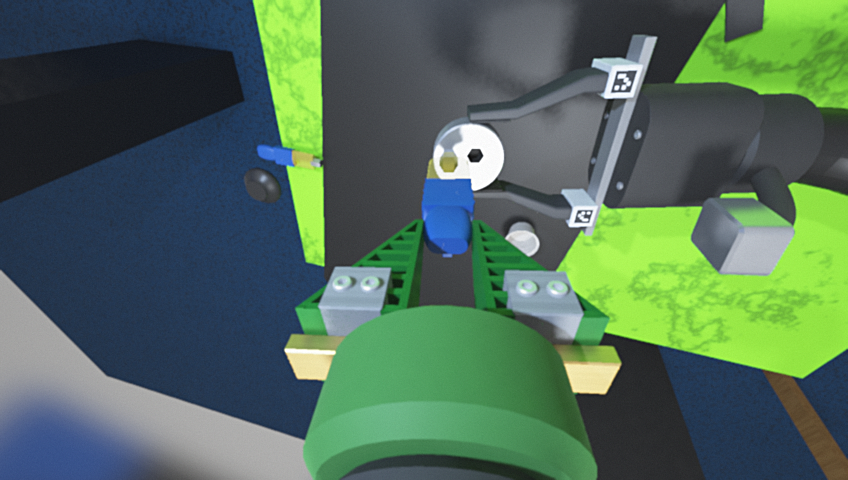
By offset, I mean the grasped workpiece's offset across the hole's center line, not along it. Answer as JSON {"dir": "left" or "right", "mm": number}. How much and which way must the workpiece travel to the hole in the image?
{"dir": "right", "mm": 17.0}

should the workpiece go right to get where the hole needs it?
yes

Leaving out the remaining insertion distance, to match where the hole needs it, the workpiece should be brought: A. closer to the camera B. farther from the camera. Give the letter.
B

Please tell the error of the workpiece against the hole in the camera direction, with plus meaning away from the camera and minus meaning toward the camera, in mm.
-5.6 mm

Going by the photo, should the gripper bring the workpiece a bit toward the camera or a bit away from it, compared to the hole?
A bit away from the camera, 5.6 mm.
